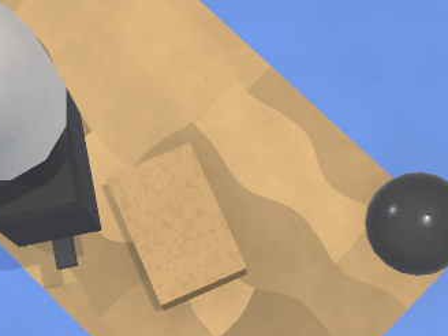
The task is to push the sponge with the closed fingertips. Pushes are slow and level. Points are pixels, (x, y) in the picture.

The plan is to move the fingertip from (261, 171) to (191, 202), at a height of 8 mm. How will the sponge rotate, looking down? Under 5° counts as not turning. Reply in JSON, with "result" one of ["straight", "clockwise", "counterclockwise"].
{"result": "counterclockwise"}
